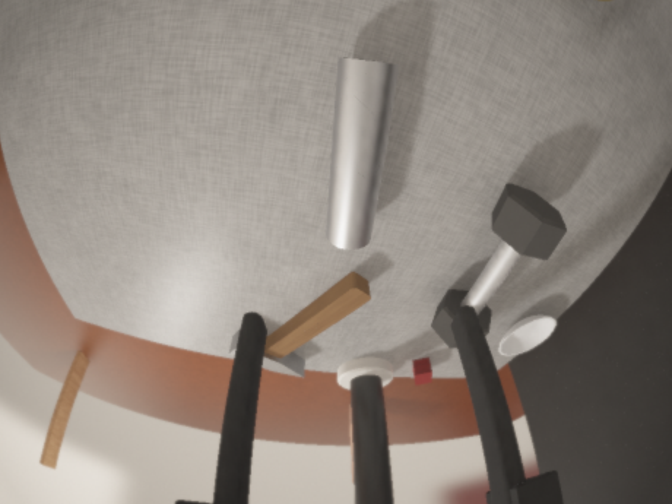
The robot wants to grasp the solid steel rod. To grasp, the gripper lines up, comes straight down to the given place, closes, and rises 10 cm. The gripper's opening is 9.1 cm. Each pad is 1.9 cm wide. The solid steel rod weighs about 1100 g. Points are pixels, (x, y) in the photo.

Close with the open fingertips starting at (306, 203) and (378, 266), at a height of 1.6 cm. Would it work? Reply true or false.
false
